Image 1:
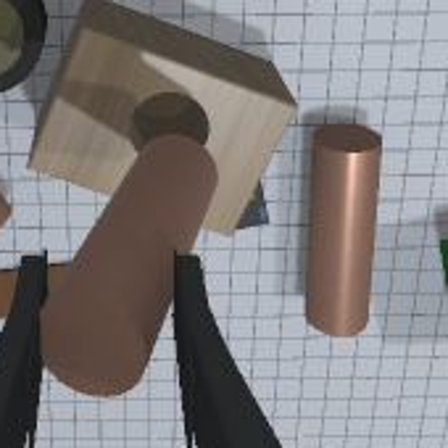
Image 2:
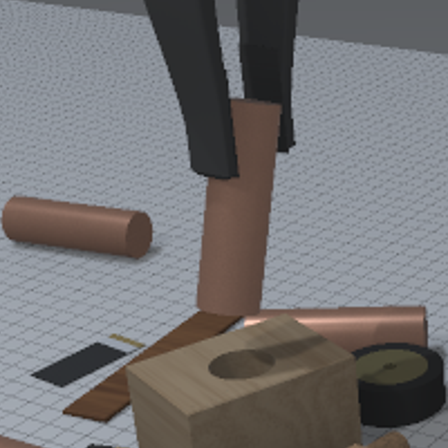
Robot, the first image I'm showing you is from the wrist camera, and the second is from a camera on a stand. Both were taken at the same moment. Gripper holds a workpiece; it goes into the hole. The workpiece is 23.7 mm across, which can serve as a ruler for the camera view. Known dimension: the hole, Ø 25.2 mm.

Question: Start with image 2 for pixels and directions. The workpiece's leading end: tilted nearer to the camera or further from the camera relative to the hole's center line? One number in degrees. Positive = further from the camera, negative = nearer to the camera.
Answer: -13
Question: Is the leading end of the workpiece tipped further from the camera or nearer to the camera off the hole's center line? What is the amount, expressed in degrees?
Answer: nearer, 13 deg
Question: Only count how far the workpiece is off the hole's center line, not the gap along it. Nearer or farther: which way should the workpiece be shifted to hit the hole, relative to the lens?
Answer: Nearer
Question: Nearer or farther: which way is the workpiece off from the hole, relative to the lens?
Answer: Farther
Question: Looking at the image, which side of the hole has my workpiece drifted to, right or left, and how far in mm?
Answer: Left, 2.6 mm
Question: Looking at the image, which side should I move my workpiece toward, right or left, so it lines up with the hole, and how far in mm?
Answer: Right, 2.6 mm
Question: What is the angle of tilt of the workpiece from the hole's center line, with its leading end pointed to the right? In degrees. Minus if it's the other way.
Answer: -12
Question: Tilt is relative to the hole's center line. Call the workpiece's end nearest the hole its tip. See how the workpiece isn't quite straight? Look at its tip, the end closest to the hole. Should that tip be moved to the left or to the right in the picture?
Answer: Right
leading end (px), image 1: (176,172)
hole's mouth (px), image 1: (169,129)
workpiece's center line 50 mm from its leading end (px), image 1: (126,271)
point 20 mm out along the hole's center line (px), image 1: (173,159)
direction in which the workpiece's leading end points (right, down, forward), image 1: [0.30, -0.32, 0.90]
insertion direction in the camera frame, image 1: [0.00, -0.34, 0.94]
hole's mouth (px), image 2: (241,364)
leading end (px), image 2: (228,309)
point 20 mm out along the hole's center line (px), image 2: (235,316)
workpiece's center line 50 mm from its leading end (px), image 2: (241,173)
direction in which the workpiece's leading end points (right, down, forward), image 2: [-0.13, 0.96, 0.24]
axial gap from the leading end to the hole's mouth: 22.5 mm
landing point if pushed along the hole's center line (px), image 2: (234,363)
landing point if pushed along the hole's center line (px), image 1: (170,137)
